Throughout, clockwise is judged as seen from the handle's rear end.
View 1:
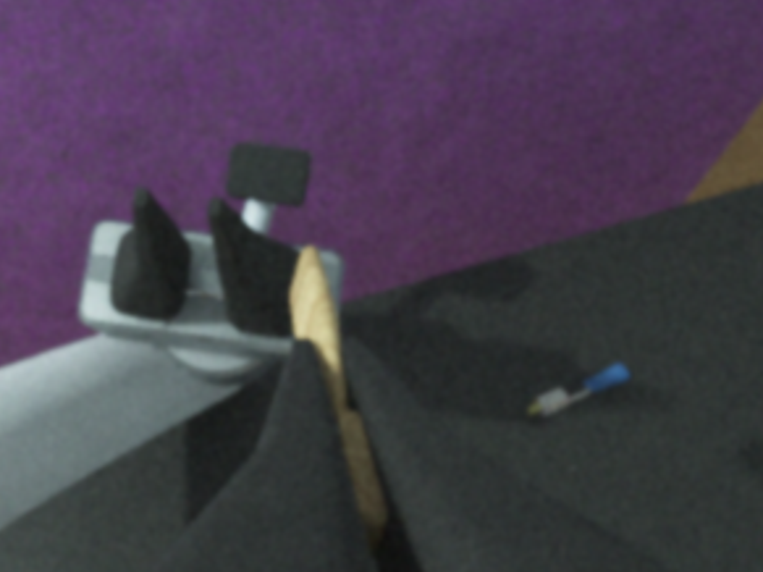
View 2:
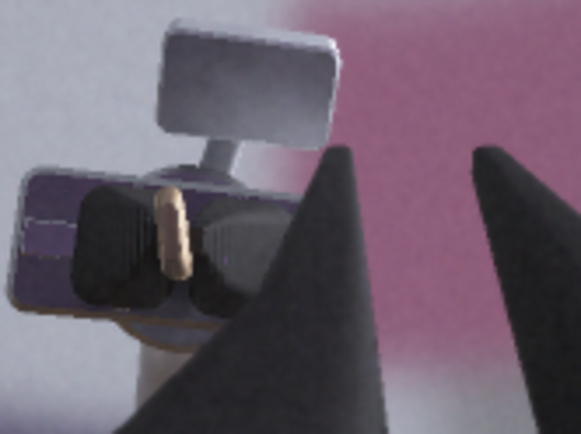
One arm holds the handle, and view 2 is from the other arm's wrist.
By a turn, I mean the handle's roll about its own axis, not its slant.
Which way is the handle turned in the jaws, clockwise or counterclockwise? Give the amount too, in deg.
Clockwise, 13 degrees
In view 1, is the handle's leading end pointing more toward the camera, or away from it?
Away
